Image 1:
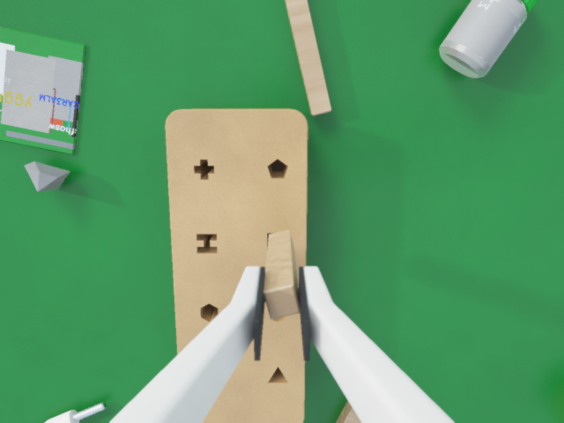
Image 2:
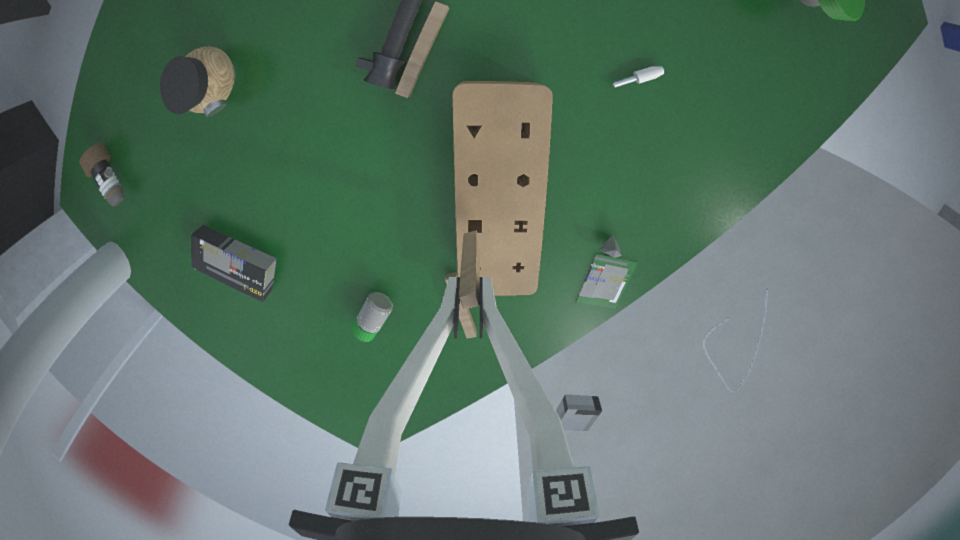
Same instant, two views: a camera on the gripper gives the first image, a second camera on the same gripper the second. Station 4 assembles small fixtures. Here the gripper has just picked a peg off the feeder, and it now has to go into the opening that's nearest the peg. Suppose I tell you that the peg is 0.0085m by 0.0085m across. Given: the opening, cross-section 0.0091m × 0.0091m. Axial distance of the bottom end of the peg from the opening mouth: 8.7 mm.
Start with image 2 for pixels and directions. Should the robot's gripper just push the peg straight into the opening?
Not yet. Turn the peg 14.2 deg clockwise, as seen from its tail end. Shift the peg 1.6 mm to the right and 3.6 mm toward the viewer. Then slide it straight in.
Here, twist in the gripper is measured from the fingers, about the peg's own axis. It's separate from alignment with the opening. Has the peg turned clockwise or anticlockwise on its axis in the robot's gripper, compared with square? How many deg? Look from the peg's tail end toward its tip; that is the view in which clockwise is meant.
anticlockwise, 14.2 deg
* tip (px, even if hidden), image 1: [281, 241]
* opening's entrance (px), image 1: [277, 243]
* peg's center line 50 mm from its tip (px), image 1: [281, 284]
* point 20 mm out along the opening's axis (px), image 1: [277, 258]
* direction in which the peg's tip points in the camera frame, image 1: [0.00, -0.20, 0.98]
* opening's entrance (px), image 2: [474, 226]
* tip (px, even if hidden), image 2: [471, 237]
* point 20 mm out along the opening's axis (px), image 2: [474, 240]
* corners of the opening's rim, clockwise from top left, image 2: [467, 220], [481, 220], [481, 232], [467, 232]
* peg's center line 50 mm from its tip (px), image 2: [469, 284]
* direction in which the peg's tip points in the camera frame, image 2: [0.00, -0.56, 0.83]
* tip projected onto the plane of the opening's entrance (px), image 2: [472, 231]
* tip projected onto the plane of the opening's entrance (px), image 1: [281, 235]
